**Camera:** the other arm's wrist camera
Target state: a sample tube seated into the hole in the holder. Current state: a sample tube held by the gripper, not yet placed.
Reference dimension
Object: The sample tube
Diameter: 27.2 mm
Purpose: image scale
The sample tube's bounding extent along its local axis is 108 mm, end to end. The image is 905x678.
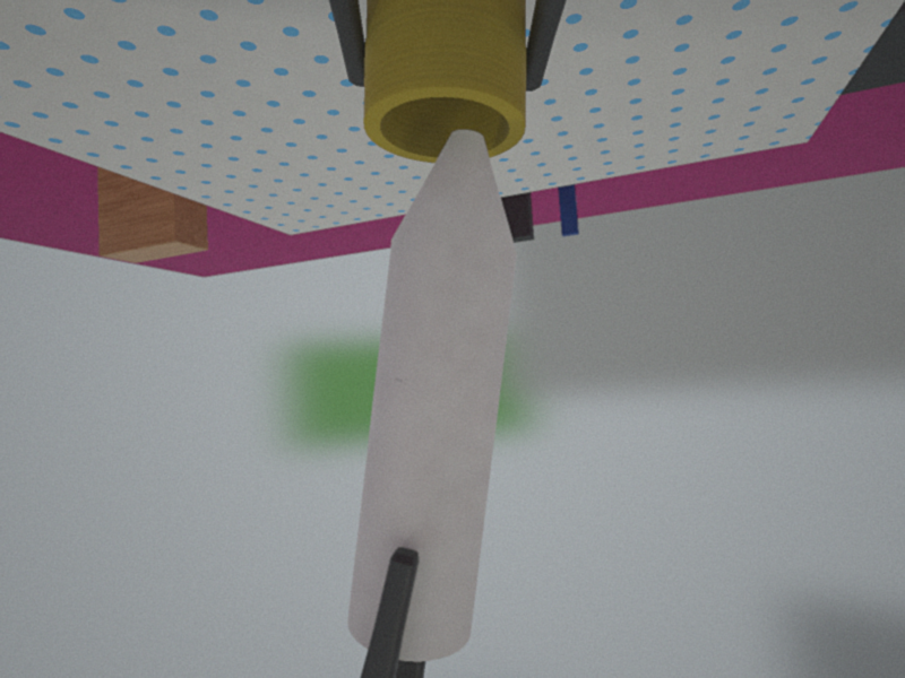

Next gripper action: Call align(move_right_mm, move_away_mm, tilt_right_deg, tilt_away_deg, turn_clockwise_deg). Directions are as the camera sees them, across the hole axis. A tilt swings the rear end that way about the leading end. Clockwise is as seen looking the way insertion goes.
align(-5.0, 1.4, 6, -6, 0)
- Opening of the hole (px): x=444, y=131
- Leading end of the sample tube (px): x=467, y=135
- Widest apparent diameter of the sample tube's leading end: 31 px
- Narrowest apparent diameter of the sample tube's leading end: 11 px
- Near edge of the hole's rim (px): x=443, y=96
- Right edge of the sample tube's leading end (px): x=483, y=137
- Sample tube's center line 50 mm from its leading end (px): x=440, y=364
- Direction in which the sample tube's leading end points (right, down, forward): [0.12, -0.99, -0.02]
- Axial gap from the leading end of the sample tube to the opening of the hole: 2 mm
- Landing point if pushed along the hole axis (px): x=467, y=128
